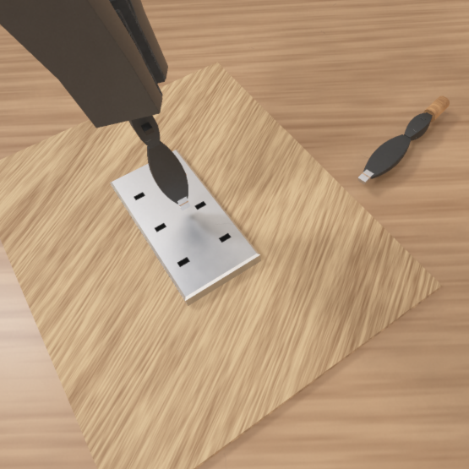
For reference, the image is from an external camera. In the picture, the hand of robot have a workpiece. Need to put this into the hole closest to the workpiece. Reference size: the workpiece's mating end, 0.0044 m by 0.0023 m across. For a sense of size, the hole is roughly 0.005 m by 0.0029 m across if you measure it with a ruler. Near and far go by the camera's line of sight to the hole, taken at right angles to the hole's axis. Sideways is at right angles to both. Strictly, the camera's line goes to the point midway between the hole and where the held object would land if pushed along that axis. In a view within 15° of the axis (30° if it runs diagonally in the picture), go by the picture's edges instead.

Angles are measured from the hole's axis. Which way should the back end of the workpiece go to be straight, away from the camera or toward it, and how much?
Toward the camera, 5 degrees.
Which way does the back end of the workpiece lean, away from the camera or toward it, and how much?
Away from the camera, 5 degrees.
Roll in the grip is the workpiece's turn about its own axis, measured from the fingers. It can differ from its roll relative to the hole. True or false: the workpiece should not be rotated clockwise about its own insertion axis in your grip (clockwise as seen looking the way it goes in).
False
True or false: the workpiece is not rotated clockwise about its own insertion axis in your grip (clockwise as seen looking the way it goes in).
True
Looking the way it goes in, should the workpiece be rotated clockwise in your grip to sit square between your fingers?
Yes
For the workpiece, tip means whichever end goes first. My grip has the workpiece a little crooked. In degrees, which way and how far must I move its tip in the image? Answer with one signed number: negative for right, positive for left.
4°
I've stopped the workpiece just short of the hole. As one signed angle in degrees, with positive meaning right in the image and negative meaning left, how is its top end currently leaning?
-4°
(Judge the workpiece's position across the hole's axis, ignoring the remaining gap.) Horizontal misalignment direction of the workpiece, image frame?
left
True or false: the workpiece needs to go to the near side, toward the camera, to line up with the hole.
False
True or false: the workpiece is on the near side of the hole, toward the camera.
True
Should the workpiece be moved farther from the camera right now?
Yes
